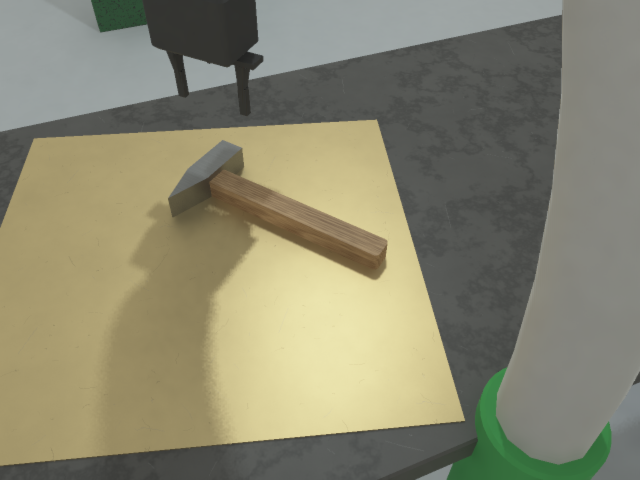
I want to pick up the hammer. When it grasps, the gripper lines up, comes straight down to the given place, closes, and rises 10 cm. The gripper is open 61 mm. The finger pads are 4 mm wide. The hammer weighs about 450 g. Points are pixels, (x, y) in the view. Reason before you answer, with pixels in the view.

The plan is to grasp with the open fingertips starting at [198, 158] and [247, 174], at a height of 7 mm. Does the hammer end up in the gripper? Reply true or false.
Way in: clear.
The fingers overlap it by 19 mm from their tips.
Width at the pads: 25 mm
Once gripped, the pads press on it about 5° from head-on.
Weight: about 450 g
Center of mass: [218, 178], 27 mm horizontally from the middle of where it's gripped
The pads can hold that.
Answer: true
